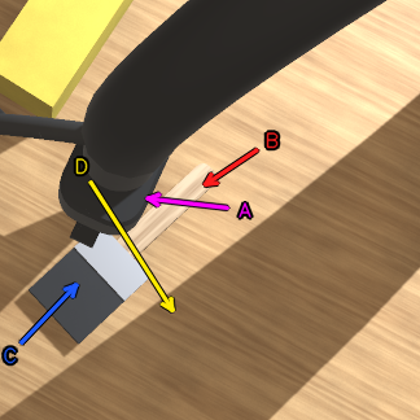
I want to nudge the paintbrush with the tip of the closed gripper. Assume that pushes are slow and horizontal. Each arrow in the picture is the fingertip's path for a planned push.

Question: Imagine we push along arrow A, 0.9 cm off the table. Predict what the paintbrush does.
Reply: It slides, and turns counterclockwise by about 20° (seen from above).

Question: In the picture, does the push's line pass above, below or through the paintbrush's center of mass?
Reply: Above it

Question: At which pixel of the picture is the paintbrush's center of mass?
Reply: [117, 257]

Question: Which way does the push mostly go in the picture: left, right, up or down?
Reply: left

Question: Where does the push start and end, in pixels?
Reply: From [227, 207] to [148, 198]
